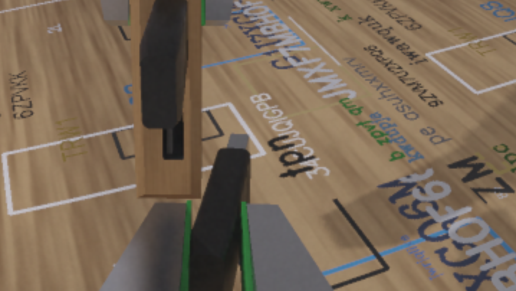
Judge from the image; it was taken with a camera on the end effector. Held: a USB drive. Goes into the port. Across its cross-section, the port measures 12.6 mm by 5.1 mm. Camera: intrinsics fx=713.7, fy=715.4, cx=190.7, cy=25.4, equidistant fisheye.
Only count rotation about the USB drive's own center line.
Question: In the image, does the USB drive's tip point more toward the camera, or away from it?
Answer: Away
